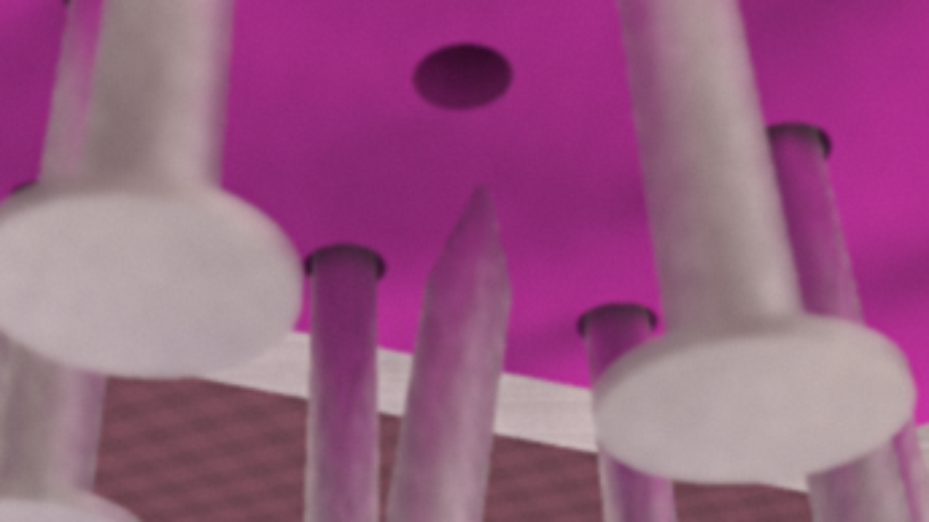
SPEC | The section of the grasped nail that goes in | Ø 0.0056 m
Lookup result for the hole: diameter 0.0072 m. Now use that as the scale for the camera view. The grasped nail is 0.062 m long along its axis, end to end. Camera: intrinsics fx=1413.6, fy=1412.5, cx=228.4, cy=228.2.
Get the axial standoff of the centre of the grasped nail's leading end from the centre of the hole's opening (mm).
8.5
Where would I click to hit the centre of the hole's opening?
x=462, y=77
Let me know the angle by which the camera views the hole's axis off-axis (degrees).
48
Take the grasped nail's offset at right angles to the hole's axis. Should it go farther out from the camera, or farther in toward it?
Farther in toward the camera, 1.9 mm.
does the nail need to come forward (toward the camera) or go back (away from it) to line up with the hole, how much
forward, 1.9 mm
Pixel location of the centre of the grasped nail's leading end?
x=483, y=186
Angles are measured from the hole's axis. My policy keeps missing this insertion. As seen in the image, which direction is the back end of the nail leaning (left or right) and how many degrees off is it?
Left, 9 degrees
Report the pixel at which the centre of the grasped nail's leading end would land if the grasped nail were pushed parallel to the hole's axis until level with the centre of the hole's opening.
x=477, y=94
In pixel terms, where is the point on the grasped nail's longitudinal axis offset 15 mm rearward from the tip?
x=455, y=373
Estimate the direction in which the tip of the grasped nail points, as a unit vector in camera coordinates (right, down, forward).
[0.22, -0.81, 0.55]
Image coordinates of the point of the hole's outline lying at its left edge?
x=412, y=81
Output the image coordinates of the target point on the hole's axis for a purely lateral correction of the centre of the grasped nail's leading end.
x=467, y=170
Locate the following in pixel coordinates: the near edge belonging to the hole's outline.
x=460, y=43
